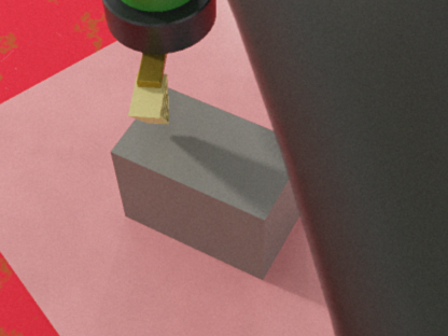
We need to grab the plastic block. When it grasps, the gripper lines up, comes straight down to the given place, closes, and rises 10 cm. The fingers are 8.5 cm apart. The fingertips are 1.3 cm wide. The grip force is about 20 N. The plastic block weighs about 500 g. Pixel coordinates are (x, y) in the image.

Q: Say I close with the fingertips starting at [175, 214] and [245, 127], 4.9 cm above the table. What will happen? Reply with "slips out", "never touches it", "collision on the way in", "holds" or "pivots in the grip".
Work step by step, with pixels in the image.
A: Way in: clear.
The fingers overlap it by 3.0 cm from their tips.
Width at the pads: 6.4 cm
Once gripped, the pads press on it head-on.
Weight: about 500 g
Center of mass: [212, 182], 0.4 cm horizontally from the middle of where it's gripped
The pads can hold that.
Answer: holds
